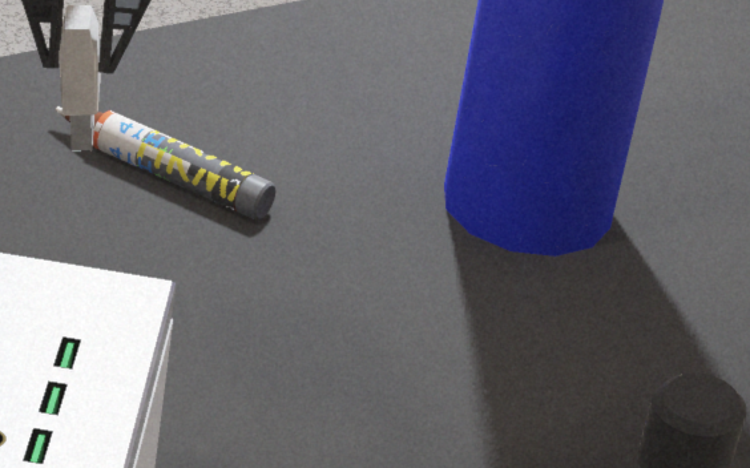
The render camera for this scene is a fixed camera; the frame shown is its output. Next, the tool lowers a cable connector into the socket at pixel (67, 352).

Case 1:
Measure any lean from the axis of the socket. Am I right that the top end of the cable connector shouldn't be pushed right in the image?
No

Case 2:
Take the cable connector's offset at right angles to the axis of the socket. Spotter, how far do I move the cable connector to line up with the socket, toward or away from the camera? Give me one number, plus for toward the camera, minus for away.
-17.2 mm

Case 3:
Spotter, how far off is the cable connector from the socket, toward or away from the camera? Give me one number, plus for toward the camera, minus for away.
+17.2 mm

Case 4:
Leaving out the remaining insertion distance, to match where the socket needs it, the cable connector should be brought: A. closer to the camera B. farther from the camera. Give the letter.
B

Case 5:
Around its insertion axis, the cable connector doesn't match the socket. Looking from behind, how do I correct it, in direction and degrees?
Clockwise by 8°

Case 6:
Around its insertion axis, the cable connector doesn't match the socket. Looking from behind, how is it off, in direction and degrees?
Counter-clockwise by 8°

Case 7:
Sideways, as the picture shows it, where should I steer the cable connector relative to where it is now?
Further right
